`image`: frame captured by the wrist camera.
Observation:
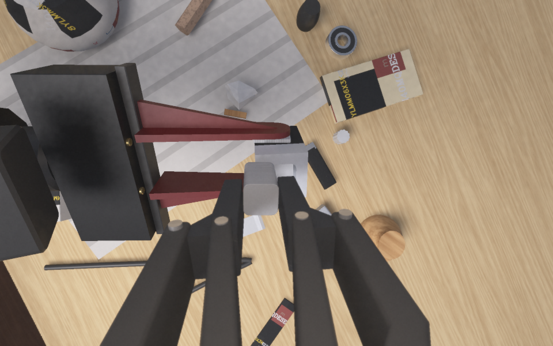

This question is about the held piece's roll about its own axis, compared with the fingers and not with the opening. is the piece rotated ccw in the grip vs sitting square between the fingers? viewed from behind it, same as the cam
no

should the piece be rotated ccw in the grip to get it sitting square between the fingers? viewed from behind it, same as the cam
yes

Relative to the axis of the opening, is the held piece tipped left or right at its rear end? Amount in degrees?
1 degree right

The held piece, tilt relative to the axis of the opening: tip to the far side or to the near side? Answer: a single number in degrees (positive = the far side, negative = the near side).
6

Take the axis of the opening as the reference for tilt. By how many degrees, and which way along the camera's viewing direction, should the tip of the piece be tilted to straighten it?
6° toward the camera

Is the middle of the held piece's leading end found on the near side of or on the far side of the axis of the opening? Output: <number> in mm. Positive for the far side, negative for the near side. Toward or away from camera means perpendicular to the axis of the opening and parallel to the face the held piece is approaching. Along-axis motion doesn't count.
-7.0

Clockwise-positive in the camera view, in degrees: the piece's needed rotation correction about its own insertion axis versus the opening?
-4°

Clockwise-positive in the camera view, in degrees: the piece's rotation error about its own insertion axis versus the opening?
4°
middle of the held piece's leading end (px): (259, 175)
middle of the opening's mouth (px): (281, 177)
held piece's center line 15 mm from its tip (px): (260, 187)
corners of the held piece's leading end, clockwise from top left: (244, 161), (274, 162), (273, 188), (244, 188)
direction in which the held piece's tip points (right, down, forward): [-0.08, -0.38, 0.92]
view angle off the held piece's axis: 23 degrees
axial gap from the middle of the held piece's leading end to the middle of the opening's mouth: 7.4 mm
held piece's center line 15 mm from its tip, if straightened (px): (260, 190)
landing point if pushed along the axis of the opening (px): (258, 169)
